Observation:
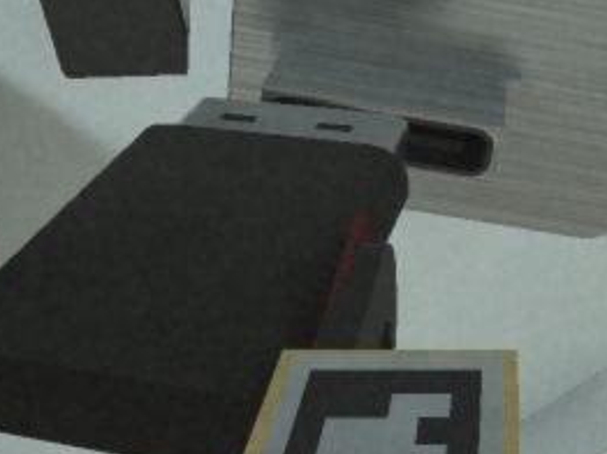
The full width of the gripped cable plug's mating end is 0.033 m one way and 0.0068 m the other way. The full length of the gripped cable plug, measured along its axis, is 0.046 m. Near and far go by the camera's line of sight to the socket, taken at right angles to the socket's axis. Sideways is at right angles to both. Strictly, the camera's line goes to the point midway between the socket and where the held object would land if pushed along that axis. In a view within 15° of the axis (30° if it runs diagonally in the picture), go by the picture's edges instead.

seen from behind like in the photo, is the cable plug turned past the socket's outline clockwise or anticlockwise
anticlockwise
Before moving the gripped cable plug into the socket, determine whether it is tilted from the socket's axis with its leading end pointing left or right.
right
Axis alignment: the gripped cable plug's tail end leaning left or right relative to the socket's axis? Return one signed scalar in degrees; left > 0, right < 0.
9
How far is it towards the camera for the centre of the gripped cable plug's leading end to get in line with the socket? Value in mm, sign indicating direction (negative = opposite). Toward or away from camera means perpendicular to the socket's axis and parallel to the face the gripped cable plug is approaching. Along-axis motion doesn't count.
-1.6
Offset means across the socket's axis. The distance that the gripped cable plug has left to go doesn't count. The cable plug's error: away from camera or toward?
Toward the camera.
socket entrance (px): (379, 137)
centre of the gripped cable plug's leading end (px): (302, 124)
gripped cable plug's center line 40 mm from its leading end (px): (130, 356)
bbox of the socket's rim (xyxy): [272, 103, 485, 170]
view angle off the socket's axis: 38°
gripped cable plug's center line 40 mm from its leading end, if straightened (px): (192, 366)
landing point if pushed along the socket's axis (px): (311, 105)
